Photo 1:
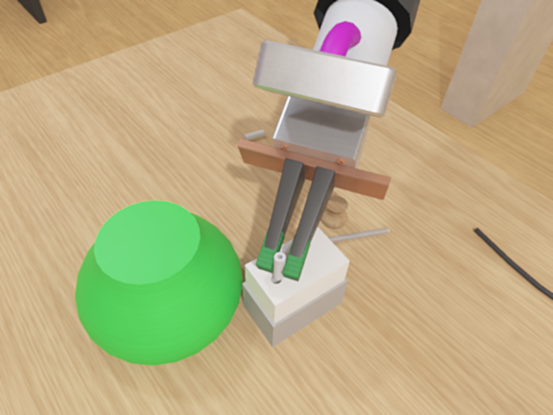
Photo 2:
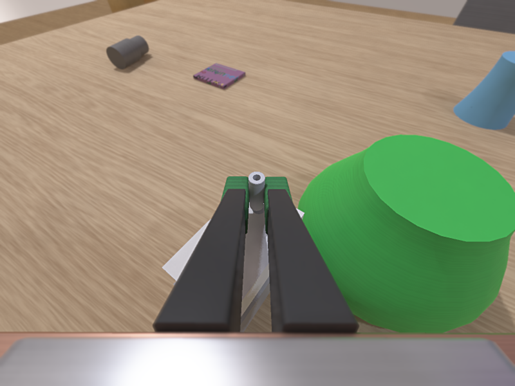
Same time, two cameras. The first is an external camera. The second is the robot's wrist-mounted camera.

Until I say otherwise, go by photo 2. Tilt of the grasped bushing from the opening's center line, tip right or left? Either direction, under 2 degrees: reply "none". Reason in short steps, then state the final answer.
Tip at (256, 204)
10 mm back along its center line: (256, 191)
If it were straight, that would be at (256, 191)
The difference has a component of 0.1 px right
At about 2.4 px/mm, that's 0.1 / 2.4 = 0.0 mm
Its rear end leans asin(0.0 / 10) = 0° that way
Answer: none

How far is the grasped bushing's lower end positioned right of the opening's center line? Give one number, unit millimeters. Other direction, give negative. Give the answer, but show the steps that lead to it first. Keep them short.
Tip at (256, 204), opening at (258, 208)
Gap along the axis ≈ 3.7 mm
Pushed straight in, it lands at (256, 209)
Its miss has a component of 2.3 px left
Scale that way ≈ 2.14 px/mm
Offset = 2.3 / 2.14 = 1.1 mm
Answer: -1.1

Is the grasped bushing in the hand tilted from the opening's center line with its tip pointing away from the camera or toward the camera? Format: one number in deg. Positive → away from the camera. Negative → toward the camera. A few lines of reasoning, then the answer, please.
If it were straight, the grasped bushing would be seen about 34° from end-on
It's seen about 33° from end-on
Its rear end leans 34 - 33 = 1° toward the camera, so its tip points away from the camera
Answer: 1

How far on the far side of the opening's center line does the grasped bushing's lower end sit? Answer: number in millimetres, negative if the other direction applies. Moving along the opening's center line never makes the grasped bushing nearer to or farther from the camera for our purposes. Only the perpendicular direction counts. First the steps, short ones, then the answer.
Photo 2: tip at (256, 204), opening at (258, 208)
Photo 1: tip at (278, 275), opening at (276, 279)
Let g be the gap along the axis, d the offset away from photo 2's camera, and s the offset to the right in photo 2
s ≈ -1.1 mm
In photo 2 it looks 1.4 mm out along the axis: 0.55 g + 0.83 d + 0.01 s = 1.4
In photo 1 it looks 2.3 mm out along the axis: 0.52 g - 0.82 d + 0.25 s = 2.3
Solving: g = 3.7 mm, d = -0.8 mm
Answer: -0.8
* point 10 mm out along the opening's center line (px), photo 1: (276, 270)
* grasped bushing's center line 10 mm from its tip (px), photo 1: (279, 265)
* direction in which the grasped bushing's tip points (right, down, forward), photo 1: [-0.03, 0.67, 0.74]
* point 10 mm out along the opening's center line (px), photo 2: (259, 195)
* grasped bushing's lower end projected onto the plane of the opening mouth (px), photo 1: (278, 278)
